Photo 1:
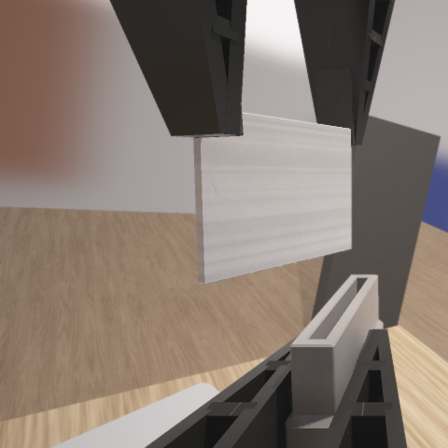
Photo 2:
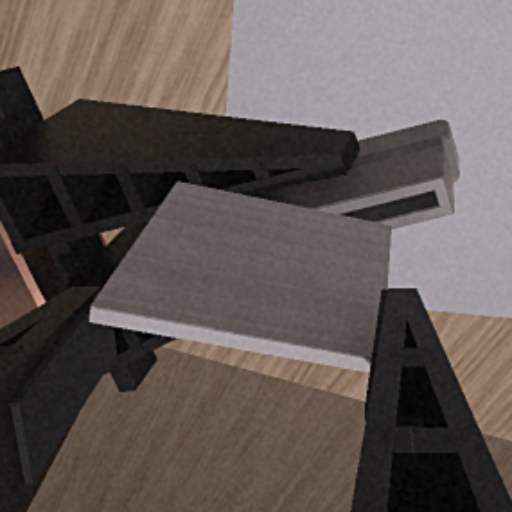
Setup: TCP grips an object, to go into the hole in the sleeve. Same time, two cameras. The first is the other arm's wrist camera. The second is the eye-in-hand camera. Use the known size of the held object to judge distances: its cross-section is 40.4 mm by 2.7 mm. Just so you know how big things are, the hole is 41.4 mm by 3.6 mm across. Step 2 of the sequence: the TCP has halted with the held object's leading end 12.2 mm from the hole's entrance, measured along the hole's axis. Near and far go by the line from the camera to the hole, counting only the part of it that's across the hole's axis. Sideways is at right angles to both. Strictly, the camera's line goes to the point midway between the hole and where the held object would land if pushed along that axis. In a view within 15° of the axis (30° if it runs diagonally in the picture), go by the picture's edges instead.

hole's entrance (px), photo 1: x=344, y=301
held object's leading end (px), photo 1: x=289, y=262
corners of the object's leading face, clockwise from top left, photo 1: x=198, y=282, x=345, y=248, x=351, y=249, x=204, y=284
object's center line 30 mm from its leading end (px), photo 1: x=287, y=142
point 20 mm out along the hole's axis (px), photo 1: x=342, y=228
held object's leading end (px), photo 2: x=285, y=209
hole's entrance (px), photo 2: x=341, y=222
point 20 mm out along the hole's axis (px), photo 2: x=326, y=281
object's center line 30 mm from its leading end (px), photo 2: x=247, y=315
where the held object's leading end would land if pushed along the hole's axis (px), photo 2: x=298, y=179
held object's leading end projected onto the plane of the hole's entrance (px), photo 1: x=291, y=309
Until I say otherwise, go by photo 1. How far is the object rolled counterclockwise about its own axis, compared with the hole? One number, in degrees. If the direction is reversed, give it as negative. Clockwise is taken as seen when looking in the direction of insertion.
-30
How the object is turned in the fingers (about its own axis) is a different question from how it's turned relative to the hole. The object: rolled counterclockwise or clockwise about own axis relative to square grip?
clockwise
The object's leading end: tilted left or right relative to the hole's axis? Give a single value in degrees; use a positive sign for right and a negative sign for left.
-1
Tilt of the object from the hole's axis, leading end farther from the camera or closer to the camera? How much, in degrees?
closer, 1°
